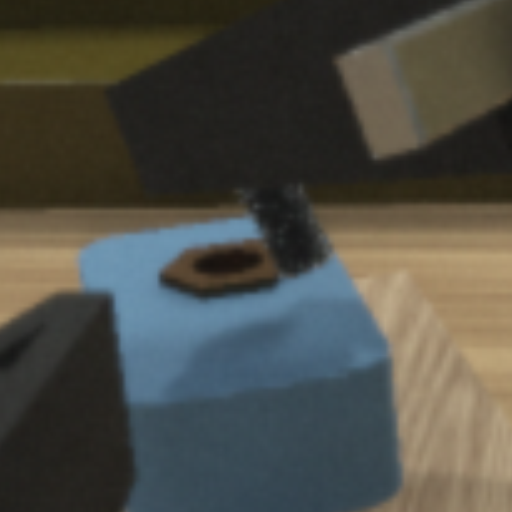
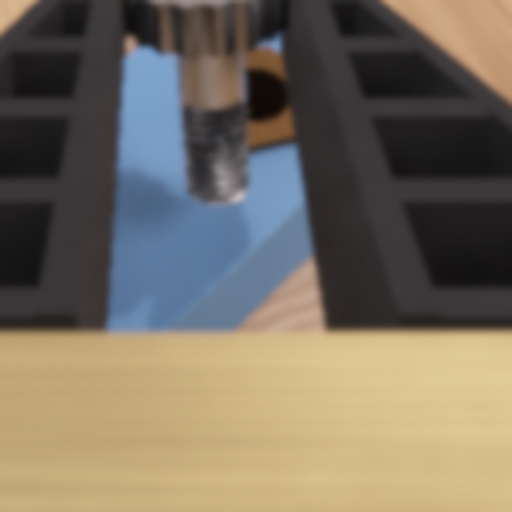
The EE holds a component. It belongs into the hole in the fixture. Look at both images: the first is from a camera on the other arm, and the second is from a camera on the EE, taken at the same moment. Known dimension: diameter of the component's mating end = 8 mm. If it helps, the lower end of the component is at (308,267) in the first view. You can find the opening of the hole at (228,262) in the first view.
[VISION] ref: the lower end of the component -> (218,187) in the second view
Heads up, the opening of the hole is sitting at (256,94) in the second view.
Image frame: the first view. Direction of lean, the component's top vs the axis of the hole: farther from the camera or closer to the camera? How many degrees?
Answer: Farther, 10°
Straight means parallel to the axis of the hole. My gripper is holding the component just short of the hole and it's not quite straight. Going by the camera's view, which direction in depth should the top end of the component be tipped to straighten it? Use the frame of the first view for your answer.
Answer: Toward the camera
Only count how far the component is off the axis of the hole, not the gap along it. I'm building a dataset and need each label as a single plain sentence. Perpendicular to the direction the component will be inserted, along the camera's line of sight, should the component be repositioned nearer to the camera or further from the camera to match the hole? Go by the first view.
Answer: It should be repositioned further from the camera.
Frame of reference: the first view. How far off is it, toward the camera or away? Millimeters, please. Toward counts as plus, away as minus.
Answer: +15.4 mm
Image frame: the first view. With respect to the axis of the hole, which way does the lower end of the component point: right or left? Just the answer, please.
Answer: Right
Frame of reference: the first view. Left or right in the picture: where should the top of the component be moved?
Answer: Right
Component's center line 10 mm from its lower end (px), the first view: (273,195)
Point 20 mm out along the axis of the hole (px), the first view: (209,115)
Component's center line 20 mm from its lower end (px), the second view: (208,40)
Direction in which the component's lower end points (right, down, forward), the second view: [0.07, 0.90, 0.42]
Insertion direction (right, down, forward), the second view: [0.00, 0.69, 0.72]
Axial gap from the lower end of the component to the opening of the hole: 3.8 mm
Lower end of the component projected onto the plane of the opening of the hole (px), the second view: (216,204)
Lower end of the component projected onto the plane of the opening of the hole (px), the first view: (311,295)
